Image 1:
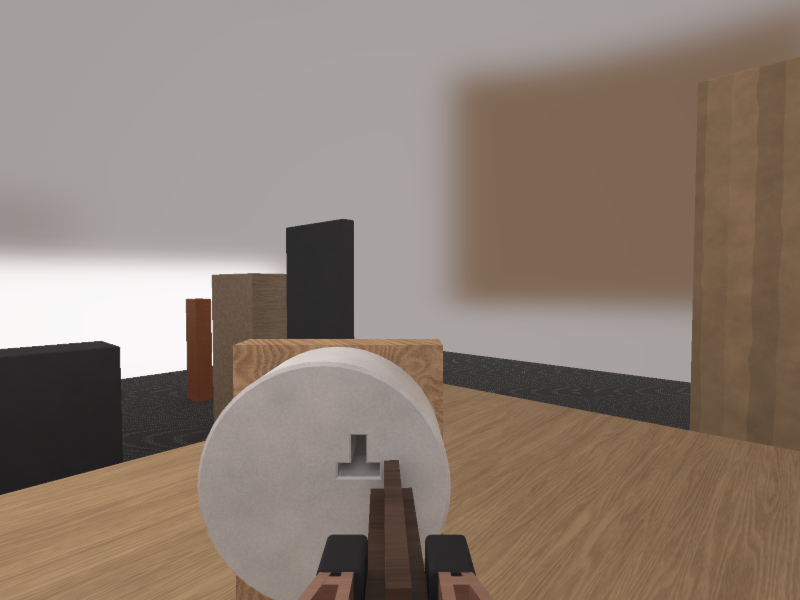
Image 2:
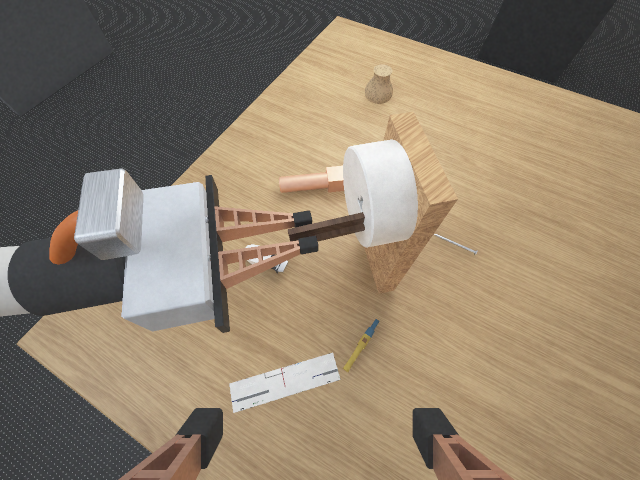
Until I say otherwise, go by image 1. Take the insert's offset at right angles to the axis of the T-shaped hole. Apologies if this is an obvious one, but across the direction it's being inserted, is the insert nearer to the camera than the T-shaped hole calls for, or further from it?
further
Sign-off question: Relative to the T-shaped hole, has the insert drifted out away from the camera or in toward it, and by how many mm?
Out away from the camera, 7 mm
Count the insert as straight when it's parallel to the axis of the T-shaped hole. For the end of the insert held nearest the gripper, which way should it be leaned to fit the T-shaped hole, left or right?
left
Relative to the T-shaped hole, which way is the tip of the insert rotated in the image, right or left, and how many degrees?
Left, 2 degrees
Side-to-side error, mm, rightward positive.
13 mm
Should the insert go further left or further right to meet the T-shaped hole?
left
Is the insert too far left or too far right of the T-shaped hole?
right
